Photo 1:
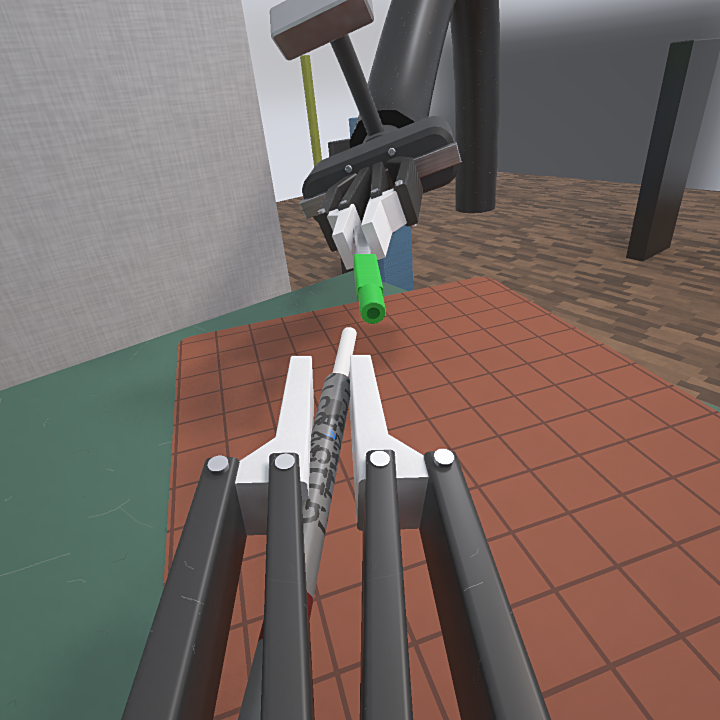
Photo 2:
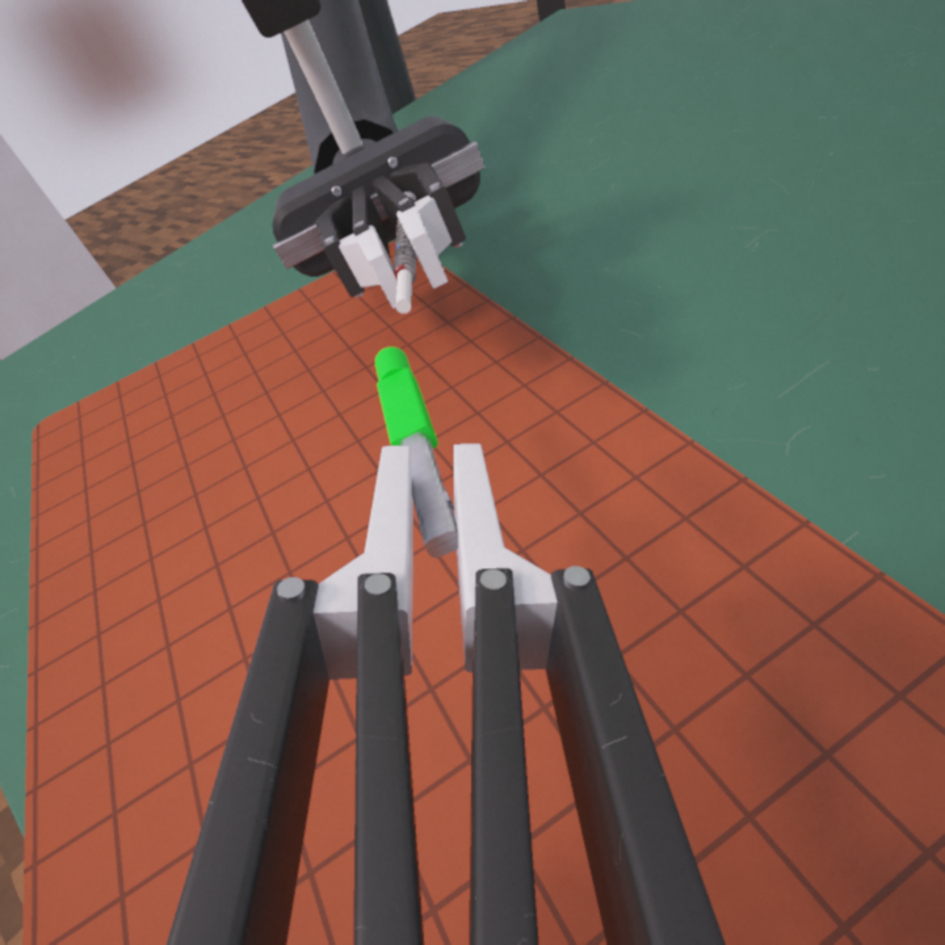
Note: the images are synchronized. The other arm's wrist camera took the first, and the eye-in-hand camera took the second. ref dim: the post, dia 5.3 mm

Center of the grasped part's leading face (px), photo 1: [373, 313]
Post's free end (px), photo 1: [349, 333]
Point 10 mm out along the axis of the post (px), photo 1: [352, 318]
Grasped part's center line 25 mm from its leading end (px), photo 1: [368, 285]
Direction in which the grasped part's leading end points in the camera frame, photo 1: [0.06, 0.60, -0.80]
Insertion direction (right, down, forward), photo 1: [-0.11, 0.61, -0.79]
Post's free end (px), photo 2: [403, 306]
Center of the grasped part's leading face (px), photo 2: [391, 361]
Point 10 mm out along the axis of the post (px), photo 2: [402, 318]
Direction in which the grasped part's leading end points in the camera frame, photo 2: [-0.23, -0.57, 0.79]
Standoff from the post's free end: 25.2 mm
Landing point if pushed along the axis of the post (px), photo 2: [393, 328]
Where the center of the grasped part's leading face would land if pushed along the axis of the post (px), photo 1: [367, 348]

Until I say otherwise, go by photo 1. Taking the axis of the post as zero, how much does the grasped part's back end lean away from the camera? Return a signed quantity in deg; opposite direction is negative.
+2.2

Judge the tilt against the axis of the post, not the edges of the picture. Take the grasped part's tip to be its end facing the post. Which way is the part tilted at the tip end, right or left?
Right

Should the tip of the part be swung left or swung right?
It should be swung left.

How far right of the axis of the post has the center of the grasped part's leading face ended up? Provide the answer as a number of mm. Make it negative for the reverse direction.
+7.8

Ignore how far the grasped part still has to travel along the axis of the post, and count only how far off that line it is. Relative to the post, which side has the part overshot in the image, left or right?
Right

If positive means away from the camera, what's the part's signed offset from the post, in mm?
+5.3 mm

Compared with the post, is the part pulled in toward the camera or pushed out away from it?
Pushed out

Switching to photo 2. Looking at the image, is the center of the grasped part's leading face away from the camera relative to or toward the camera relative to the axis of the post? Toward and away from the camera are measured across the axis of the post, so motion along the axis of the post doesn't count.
Away
